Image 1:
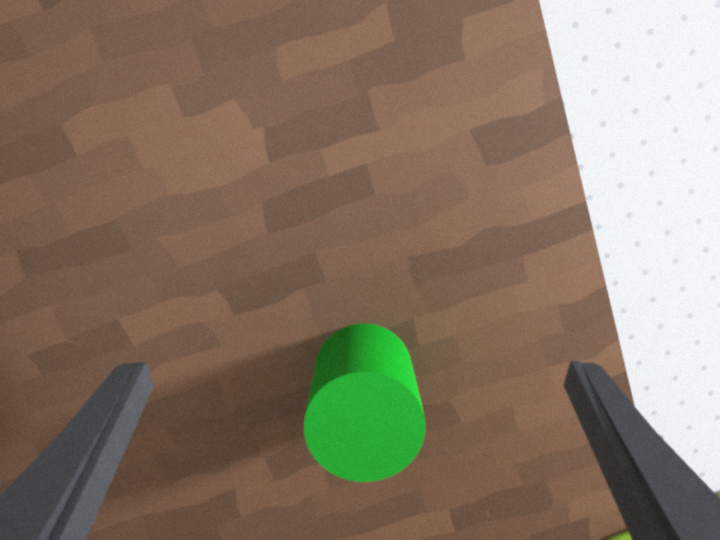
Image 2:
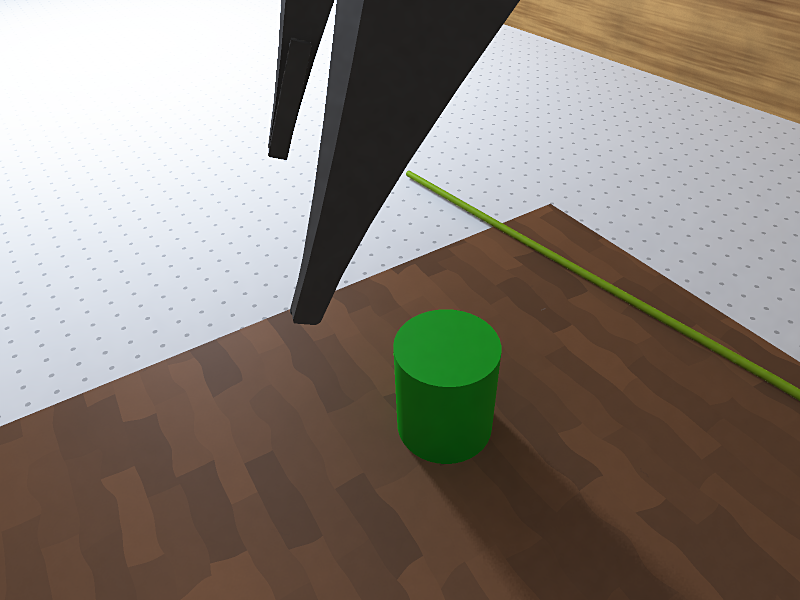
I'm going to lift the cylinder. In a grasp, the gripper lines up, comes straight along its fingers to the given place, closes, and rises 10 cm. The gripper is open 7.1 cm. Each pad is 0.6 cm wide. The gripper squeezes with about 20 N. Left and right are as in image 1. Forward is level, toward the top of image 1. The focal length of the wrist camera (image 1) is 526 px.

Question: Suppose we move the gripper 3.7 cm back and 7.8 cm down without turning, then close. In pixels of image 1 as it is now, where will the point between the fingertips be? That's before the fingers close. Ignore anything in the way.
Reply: (359, 378)

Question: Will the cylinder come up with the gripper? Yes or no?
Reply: Yes

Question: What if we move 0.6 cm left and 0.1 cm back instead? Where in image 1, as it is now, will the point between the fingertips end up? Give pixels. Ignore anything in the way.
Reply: (324, 376)

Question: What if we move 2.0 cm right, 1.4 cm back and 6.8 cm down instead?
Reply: (425, 321)

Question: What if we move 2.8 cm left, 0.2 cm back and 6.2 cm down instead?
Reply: (259, 289)
